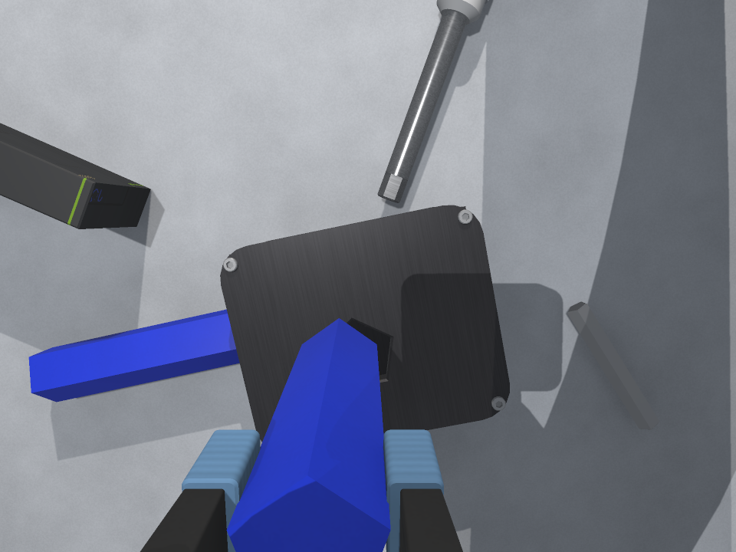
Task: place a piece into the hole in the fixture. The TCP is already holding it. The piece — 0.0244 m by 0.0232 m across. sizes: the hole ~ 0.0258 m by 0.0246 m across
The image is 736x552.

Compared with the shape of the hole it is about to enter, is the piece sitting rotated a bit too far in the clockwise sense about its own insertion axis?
Yes
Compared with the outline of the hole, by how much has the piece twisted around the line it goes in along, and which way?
Clockwise, 12°.
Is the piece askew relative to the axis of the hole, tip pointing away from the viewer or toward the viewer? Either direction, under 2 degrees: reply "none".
Toward
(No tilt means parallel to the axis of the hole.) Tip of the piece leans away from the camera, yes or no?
No
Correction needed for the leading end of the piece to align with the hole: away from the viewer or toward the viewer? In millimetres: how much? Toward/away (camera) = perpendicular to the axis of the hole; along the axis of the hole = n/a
4.6 mm away
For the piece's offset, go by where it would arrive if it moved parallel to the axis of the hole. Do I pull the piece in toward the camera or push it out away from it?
Push it out away from the camera, 4.6 mm.
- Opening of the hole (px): (359, 355)
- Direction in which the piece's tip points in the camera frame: [0.00, -0.18, 0.98]
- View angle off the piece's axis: 19 degrees
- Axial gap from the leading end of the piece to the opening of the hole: 21.3 mm
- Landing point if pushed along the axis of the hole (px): (343, 339)
